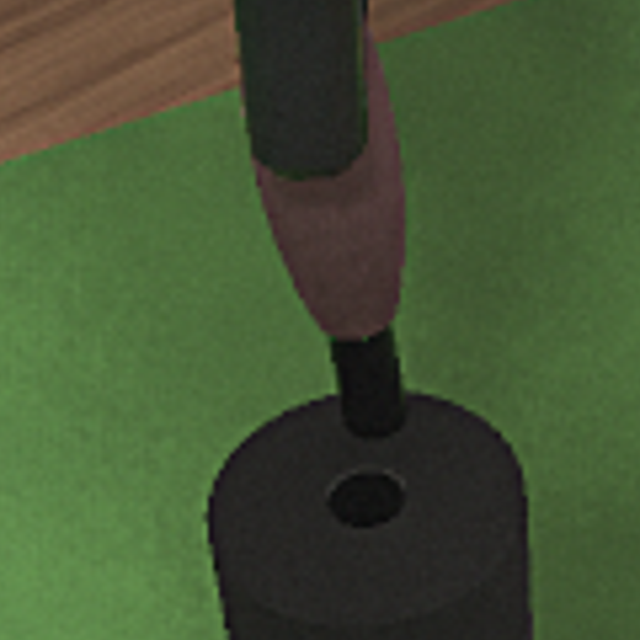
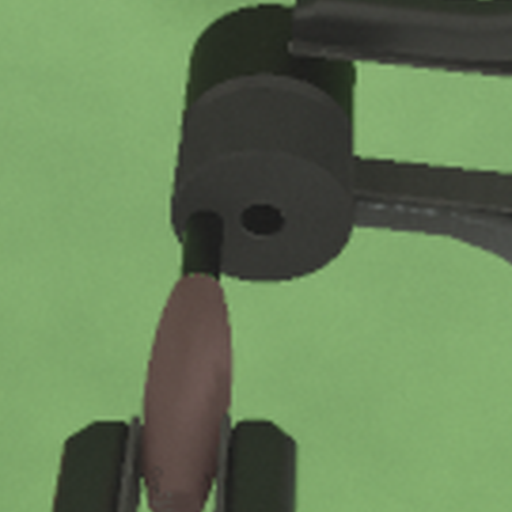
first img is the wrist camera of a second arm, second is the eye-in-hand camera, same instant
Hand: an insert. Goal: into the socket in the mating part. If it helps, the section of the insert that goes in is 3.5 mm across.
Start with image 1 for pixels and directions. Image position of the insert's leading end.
[376, 417]

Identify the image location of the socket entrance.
[366, 496]

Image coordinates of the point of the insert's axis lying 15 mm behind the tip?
[336, 210]

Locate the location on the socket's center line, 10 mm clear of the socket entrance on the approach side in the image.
[350, 362]

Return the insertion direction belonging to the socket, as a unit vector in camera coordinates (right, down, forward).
[0.00, 0.76, 0.66]

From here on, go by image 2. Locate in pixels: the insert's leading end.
[205, 222]

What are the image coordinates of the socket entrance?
[261, 221]

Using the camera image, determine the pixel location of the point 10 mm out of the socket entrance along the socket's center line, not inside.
[256, 301]

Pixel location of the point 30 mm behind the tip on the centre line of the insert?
[176, 505]

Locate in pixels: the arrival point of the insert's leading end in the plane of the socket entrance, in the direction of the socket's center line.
[206, 216]

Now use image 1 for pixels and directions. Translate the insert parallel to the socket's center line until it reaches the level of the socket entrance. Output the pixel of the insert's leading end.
[377, 427]

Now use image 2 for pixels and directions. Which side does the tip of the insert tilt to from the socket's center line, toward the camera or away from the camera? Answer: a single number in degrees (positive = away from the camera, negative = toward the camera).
-3

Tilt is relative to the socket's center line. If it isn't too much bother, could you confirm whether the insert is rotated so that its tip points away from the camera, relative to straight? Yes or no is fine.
No

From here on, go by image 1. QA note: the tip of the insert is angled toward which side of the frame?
Right

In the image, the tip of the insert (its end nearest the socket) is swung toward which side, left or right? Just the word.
right
